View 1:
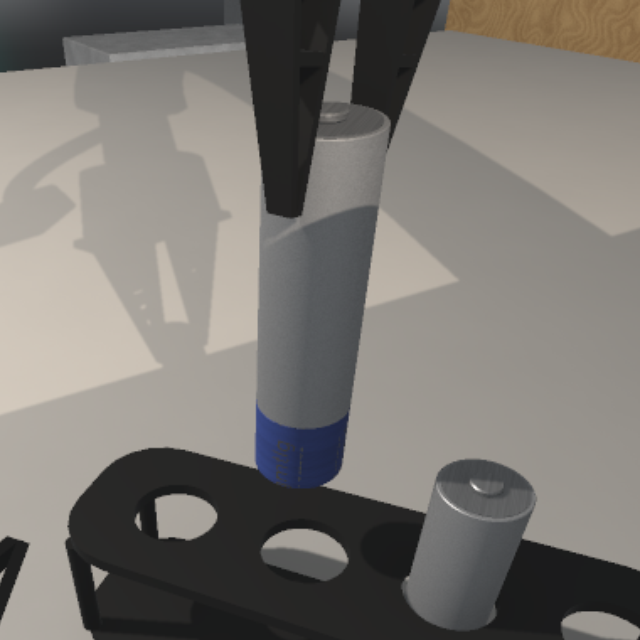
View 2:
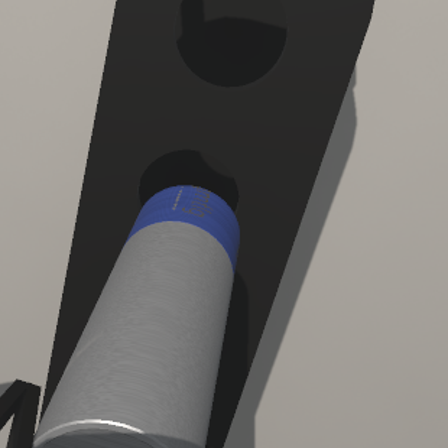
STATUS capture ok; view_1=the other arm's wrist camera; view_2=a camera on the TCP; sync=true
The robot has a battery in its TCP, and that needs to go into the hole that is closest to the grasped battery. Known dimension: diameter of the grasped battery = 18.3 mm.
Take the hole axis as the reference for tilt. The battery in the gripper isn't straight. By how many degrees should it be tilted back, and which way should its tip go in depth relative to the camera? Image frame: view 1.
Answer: 3°, tip toward the camera
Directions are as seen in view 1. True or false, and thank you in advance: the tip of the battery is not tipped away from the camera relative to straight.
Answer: False
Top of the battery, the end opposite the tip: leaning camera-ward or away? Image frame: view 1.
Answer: Camera-ward
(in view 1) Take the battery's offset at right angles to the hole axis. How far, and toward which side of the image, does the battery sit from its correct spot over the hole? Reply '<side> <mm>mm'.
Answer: left 3mm
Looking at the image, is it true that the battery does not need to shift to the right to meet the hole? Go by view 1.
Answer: No
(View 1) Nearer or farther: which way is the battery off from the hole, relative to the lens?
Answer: Farther
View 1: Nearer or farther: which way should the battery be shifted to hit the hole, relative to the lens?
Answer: Nearer
